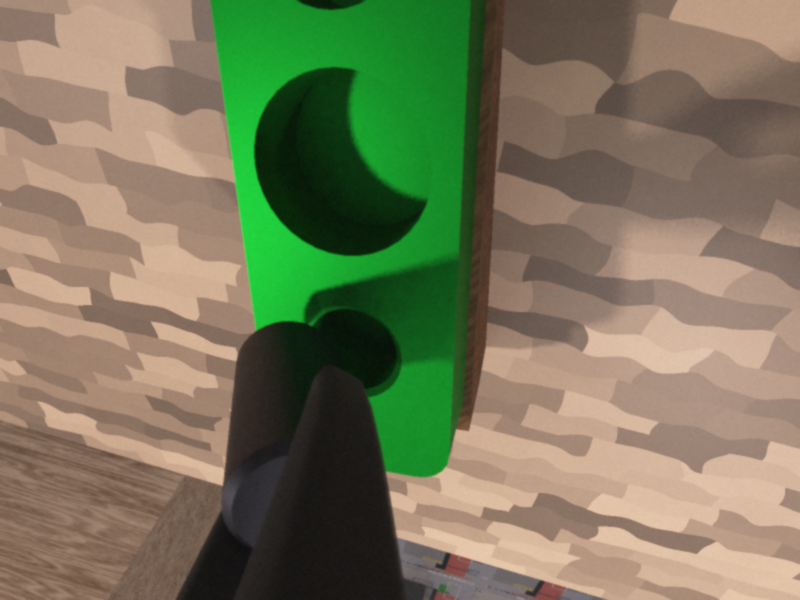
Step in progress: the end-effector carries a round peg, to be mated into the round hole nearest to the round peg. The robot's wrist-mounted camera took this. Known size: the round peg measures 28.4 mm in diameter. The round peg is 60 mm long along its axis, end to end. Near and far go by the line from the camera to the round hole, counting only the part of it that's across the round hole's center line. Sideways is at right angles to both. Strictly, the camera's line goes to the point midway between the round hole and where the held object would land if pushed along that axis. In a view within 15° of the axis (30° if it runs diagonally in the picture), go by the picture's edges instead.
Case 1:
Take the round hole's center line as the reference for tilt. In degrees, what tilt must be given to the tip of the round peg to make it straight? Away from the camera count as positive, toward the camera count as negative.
-20°
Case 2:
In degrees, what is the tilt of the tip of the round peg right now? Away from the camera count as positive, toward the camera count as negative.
+20°
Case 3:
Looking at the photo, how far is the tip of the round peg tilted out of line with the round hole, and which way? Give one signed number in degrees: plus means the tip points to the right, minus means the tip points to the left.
-19°
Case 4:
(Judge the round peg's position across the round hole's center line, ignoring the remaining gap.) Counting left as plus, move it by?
-13.6 mm
